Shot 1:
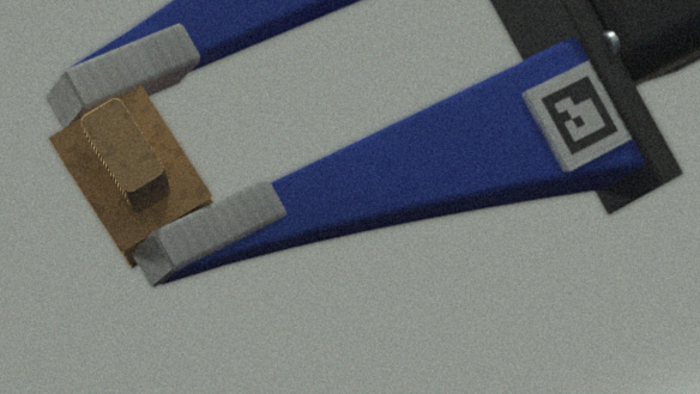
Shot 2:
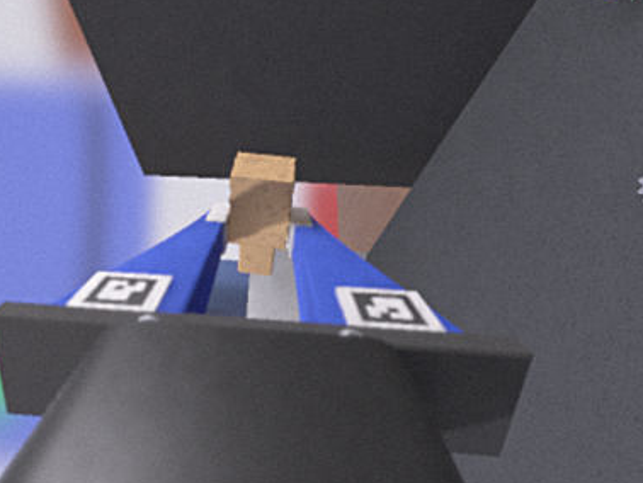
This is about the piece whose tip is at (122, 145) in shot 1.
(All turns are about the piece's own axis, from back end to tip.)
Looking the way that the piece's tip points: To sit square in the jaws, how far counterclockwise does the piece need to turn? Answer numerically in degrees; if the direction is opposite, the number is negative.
4
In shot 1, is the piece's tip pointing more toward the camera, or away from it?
toward
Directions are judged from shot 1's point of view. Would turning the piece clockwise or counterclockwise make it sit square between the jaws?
clockwise
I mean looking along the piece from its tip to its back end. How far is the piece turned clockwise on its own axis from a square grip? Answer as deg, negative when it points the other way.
-4
